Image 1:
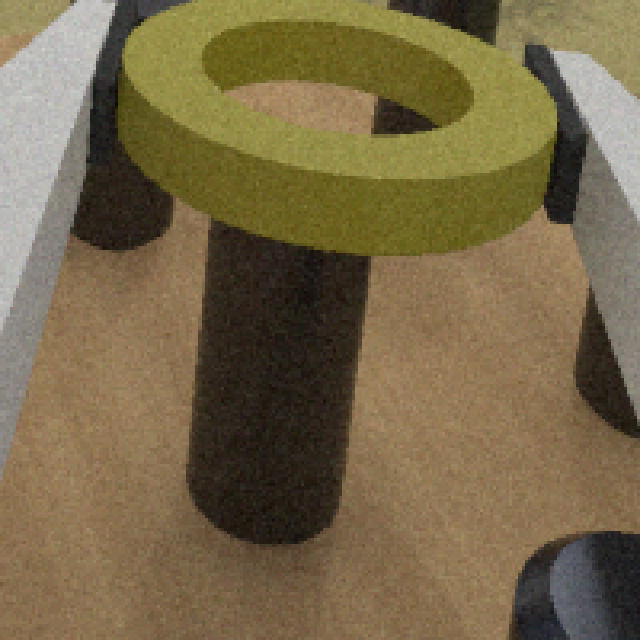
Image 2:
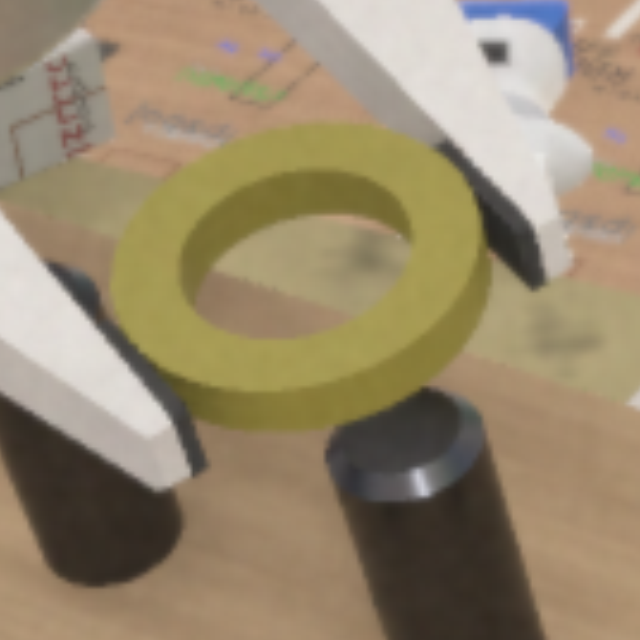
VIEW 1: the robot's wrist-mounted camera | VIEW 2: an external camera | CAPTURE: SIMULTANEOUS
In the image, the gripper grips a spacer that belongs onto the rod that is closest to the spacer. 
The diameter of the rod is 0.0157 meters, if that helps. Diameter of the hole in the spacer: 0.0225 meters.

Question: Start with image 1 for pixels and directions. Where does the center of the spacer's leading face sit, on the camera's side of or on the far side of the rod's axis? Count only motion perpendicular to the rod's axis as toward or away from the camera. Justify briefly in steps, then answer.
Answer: Image 1: leading end at (327, 139), rod at (297, 179)
Image 2: leading end at (309, 297), rod at (400, 429)
Let g be the gap along the axis, d the offset away from image 1's camera, and s the offset to the right in image 1
s ≈ 2.2 mm
In image 1 it looks 3.5 mm out along the axis: 0.86 g + 0.51 d - 0.01 s = 3.5
In image 2 it looks 14.4 mm out along the axis: 0.74 g - 0.65 d - 0.15 s = 14.4
Solving: g = 10.5 mm, d = -10.7 mm
Answer: camera's side
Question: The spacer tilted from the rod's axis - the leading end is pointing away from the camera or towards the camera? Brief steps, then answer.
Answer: Leading end at (327, 139)
10 mm back along its center line: (341, 26)
If it were straight, that would be at (340, 29)
The difference has a component of 2.9 px away from the camera
At about 5.05 px/mm, that's 2.9 / 5.05 = 0.6 mm
Its rear end leans asin(0.6 / 10) = 3° that way, so its leading end points towards the camera
Answer: towards
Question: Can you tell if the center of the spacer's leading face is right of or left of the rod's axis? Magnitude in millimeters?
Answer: 2.2 mm right
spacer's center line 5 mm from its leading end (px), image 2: (297, 260)
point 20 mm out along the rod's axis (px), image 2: (351, 274)
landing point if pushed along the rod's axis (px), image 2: (335, 377)
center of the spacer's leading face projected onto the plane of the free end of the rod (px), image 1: (314, 249)
